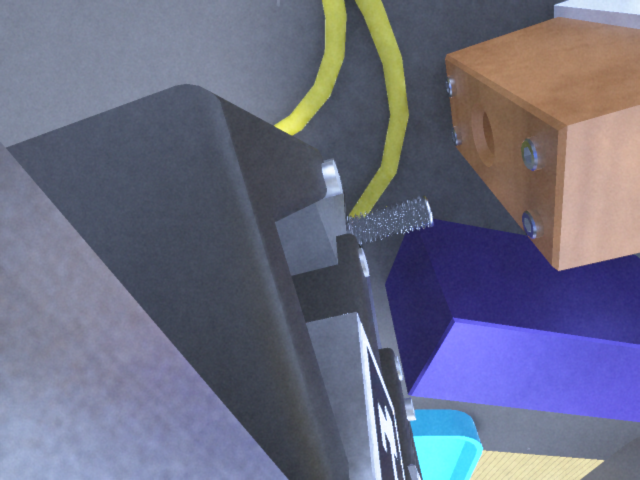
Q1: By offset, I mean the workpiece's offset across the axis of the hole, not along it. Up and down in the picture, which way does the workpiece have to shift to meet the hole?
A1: Up
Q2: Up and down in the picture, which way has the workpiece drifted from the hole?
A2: Down
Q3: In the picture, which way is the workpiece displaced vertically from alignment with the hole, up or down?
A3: Down
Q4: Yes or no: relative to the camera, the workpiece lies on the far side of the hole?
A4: Yes
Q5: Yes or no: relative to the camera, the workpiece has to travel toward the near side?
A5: Yes
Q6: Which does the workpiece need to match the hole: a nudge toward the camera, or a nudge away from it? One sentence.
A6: It needs a nudge toward the camera.
